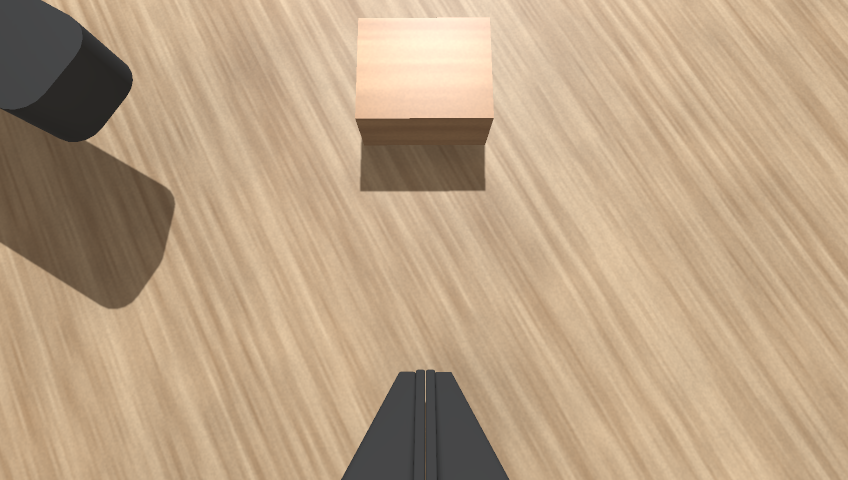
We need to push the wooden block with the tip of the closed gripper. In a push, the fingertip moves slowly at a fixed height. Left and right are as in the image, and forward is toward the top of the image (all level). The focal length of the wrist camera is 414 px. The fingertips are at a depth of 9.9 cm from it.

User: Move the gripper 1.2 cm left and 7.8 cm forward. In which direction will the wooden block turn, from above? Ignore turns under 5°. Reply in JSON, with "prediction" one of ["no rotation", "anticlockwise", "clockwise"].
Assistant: {"prediction": "clockwise"}

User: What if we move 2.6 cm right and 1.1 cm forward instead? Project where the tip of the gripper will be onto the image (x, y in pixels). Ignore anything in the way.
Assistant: (530, 338)

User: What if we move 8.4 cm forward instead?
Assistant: (425, 71)

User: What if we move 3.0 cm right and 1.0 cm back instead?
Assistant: (552, 429)
